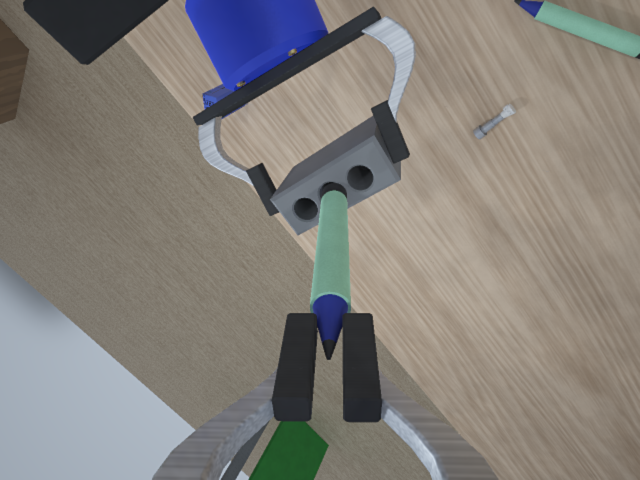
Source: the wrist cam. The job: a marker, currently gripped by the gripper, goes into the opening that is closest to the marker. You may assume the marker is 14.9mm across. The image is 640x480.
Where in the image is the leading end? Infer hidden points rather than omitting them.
(334, 194)
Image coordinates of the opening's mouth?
(331, 194)
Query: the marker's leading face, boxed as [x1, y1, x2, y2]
[323, 183, 345, 203]
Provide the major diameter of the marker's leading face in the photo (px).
22 px
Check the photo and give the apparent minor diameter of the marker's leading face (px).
20 px
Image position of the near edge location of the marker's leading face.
(338, 184)
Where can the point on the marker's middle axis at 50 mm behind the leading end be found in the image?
(332, 234)
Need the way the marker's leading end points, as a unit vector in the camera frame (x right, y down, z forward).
[0.04, -0.51, 0.86]
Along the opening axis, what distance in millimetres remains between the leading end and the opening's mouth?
6.0 mm
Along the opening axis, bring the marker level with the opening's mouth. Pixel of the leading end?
(335, 190)
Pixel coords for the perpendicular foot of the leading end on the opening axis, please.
(330, 198)
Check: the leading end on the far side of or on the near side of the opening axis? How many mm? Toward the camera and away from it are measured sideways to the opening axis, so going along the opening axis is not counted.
near side, 3.9 mm
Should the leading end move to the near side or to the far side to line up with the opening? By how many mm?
far side, 3.9 mm
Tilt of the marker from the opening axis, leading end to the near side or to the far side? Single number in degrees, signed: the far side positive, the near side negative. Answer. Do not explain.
3.0
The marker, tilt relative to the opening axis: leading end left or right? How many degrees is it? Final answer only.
left, 7.2 deg
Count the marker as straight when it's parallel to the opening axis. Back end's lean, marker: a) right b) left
a
